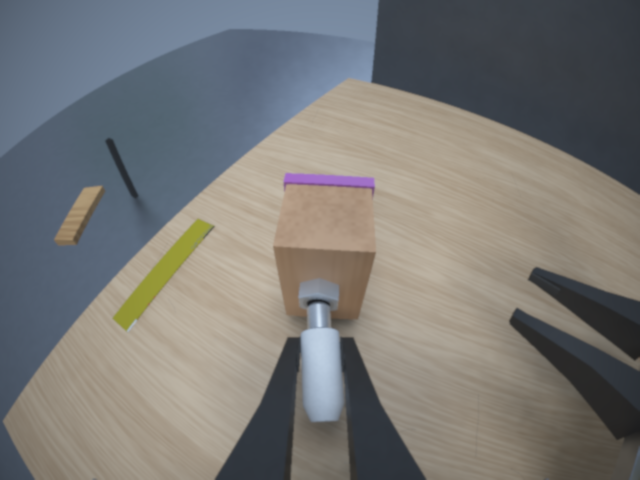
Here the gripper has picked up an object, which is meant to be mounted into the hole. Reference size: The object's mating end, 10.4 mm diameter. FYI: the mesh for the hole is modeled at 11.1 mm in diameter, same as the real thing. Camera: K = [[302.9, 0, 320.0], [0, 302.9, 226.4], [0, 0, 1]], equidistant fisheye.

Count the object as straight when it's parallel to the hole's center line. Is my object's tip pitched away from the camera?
No.
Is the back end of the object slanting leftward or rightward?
It slants rightward.
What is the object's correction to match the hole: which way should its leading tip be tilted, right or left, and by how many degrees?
Right, 7 degrees
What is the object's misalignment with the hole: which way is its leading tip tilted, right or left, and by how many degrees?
Left, 7 degrees
